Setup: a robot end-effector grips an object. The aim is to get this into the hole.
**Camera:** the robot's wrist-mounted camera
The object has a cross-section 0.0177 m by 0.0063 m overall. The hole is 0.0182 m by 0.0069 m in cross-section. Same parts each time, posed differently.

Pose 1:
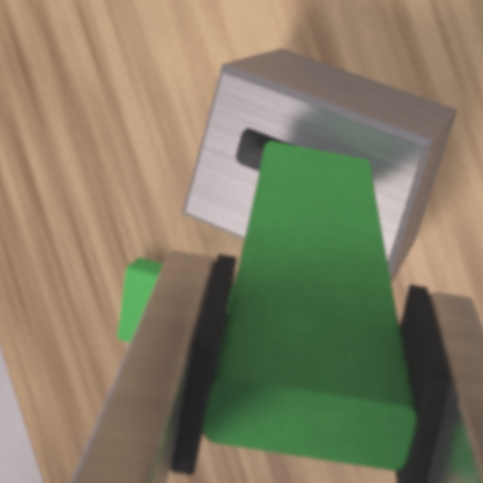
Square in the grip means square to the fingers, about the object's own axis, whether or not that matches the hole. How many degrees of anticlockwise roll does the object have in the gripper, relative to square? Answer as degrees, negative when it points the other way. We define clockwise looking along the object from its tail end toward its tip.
-1

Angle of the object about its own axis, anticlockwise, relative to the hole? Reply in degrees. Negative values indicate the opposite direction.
4

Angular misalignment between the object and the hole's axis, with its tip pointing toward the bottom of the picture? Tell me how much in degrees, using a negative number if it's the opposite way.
-6

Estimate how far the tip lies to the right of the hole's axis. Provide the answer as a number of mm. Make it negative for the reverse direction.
6.5
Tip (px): (315, 168)
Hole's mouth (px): (285, 162)
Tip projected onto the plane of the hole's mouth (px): (321, 163)

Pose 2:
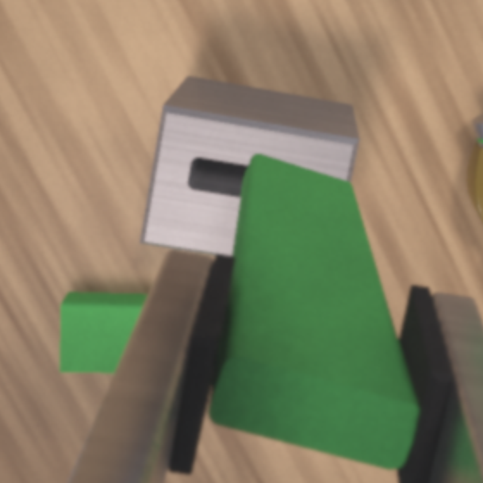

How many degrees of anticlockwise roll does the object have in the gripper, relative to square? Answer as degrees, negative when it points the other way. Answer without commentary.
-9

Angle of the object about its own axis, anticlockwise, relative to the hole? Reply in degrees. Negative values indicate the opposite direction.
-9

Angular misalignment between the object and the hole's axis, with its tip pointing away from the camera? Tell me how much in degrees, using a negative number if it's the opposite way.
2

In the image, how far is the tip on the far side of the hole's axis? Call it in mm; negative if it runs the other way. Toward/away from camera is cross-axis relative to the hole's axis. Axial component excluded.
-9.9

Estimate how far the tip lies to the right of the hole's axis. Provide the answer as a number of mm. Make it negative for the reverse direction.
11.2
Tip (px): (298, 185)
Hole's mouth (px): (235, 180)
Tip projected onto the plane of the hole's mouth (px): (301, 142)

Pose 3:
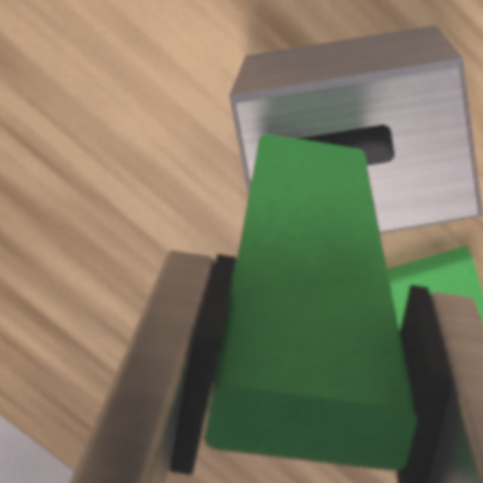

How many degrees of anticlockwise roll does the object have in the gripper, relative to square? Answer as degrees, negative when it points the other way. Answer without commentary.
0

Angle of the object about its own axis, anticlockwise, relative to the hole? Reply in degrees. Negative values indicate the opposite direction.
-20

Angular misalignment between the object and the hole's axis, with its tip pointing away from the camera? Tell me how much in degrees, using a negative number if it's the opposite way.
-1

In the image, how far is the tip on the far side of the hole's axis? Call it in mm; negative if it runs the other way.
0.5

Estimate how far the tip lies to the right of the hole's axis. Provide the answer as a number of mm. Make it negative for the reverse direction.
-4.9
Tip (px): (310, 159)
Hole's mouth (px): (339, 151)
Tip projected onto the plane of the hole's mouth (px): (310, 154)

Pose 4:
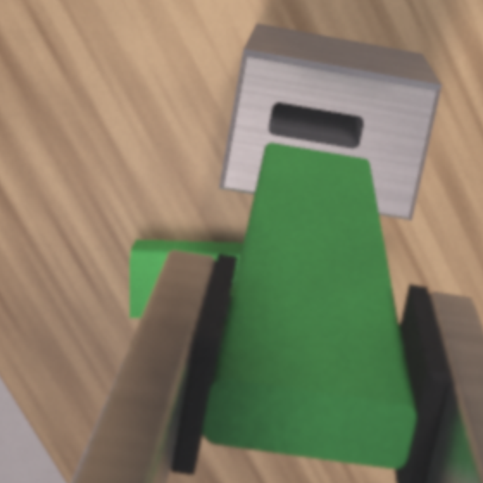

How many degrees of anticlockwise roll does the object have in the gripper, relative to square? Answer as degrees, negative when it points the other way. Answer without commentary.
0

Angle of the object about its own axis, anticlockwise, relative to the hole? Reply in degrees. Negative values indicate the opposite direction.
0

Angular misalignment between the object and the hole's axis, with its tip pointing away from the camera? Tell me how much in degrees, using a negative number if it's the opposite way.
0

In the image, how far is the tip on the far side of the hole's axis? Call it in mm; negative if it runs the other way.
0.0

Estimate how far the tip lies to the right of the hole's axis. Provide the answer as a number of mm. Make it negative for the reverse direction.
0.0
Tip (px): (315, 168)
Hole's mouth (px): (316, 125)
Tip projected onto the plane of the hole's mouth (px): (316, 125)

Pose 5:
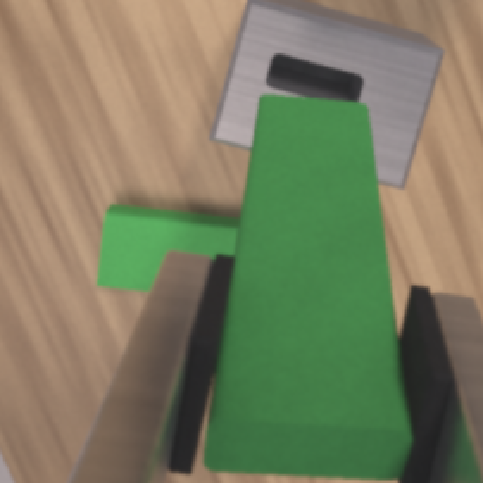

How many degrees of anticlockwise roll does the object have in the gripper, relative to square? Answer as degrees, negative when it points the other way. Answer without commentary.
4

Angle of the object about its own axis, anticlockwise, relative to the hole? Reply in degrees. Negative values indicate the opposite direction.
9

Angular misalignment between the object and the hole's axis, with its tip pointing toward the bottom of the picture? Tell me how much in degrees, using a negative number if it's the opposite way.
-16

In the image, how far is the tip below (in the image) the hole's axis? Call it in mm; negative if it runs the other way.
1.6

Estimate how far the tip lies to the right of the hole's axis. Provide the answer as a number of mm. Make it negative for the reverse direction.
-0.6
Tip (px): (312, 115)
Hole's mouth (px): (315, 81)
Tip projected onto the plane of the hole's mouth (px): (311, 89)

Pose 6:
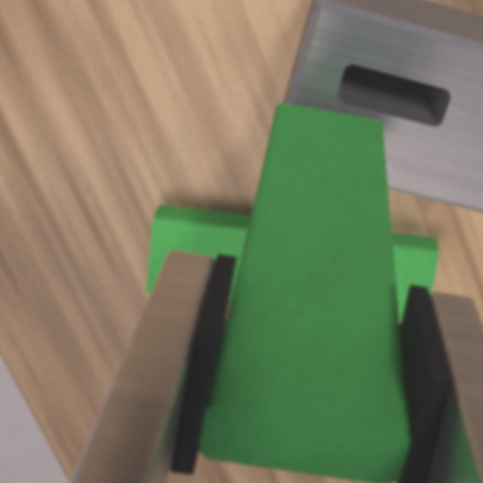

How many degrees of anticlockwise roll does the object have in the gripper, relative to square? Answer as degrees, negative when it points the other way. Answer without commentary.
0

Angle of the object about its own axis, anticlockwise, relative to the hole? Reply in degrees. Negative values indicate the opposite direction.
5

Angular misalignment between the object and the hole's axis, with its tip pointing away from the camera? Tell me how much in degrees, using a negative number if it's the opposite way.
-6

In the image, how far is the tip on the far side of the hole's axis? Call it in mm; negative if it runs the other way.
3.6

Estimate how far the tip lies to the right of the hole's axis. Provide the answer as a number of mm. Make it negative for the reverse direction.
-11.4
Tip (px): (327, 128)
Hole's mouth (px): (394, 95)
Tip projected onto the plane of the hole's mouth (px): (327, 124)
